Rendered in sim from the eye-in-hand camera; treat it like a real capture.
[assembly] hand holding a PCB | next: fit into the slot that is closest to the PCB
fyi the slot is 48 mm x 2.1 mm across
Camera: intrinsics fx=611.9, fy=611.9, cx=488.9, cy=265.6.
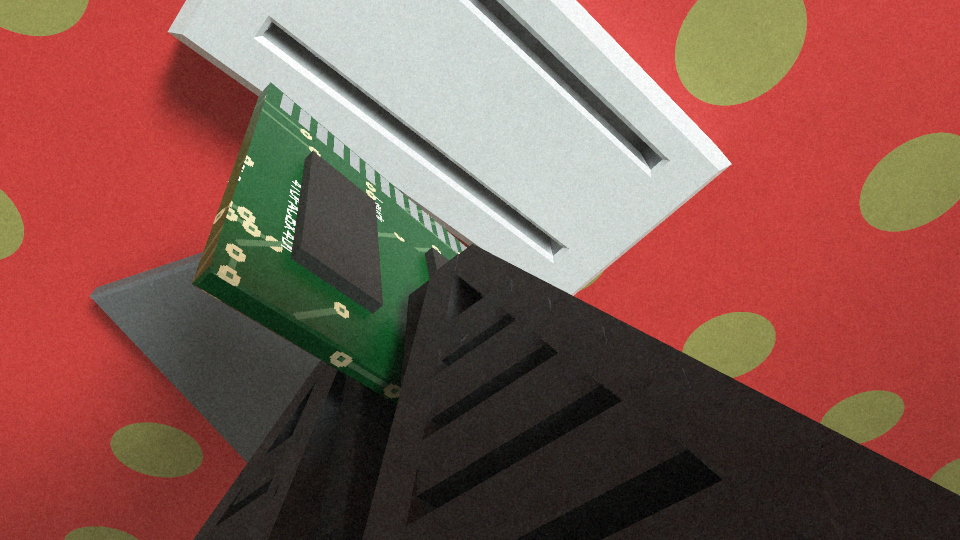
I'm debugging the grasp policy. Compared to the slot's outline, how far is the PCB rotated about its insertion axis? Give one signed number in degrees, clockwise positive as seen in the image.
7°
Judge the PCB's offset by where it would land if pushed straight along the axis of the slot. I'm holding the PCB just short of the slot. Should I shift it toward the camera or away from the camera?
I should shift it toward the camera.
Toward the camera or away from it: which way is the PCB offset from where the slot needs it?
Away
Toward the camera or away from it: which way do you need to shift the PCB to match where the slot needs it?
Toward
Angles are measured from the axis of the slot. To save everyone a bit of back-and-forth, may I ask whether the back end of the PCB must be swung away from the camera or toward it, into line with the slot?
Away
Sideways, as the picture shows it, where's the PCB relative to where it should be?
Too far right
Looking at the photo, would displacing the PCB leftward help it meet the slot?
Yes
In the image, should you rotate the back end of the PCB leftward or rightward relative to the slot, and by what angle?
Leftward, 7°
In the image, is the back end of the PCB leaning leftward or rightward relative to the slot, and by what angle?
Rightward, 7°
